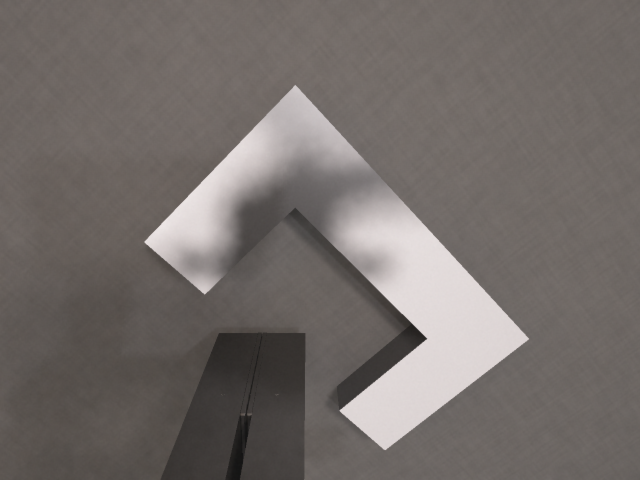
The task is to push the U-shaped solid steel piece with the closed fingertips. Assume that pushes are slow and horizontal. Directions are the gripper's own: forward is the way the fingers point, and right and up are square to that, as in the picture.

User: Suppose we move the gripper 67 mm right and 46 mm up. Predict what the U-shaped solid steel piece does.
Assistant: It slides, and turns counterclockwise by about 40° (seen from above).
